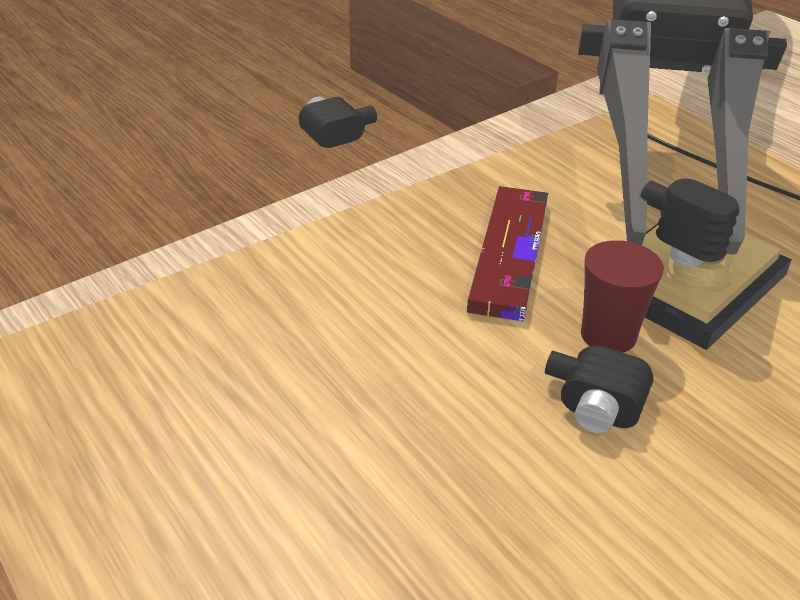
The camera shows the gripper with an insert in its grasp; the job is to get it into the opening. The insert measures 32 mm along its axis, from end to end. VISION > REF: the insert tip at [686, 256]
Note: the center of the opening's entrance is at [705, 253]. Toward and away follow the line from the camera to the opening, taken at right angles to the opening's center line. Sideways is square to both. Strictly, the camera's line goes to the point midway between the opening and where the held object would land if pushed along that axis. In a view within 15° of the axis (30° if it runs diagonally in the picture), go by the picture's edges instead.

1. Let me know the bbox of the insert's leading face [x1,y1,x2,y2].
[670, 246, 703, 267]
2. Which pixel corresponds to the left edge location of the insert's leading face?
[670, 252]
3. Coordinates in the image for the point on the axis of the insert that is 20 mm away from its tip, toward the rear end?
[696, 220]
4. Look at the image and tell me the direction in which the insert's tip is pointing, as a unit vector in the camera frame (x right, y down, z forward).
[-0.01, 0.75, 0.67]
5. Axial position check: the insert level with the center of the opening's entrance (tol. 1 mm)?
Yes
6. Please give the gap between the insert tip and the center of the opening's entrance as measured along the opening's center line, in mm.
0.5 mm
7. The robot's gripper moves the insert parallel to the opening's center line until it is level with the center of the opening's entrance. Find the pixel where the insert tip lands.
[686, 257]
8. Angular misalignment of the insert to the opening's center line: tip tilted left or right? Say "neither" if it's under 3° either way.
neither
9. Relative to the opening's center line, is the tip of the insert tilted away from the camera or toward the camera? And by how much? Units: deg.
Away, 3°
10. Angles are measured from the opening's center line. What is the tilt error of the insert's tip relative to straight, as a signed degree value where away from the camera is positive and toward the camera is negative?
+3°
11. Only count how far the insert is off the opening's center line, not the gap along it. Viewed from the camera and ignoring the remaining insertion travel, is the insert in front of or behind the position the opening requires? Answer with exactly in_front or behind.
in_front
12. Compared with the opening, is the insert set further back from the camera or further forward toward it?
Further forward
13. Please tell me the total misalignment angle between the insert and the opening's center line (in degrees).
3°
